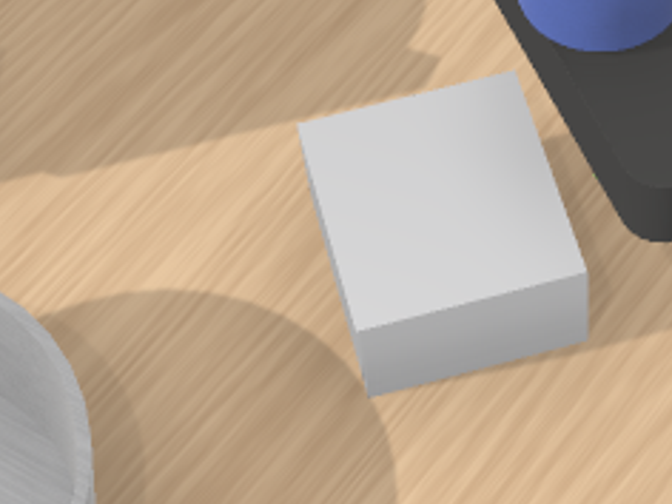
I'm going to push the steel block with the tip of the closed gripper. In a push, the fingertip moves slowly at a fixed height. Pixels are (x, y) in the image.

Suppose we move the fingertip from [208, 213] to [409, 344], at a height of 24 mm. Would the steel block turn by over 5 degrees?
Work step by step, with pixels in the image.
In the image, it goes mostly right.
The center of mass is at [442, 232]. Projected to the push's height, it's at [441, 222].
The push's line passes below the center of mass.
Pushing right, below the center of mass, turns it counterclockwise.
Answer: Yes
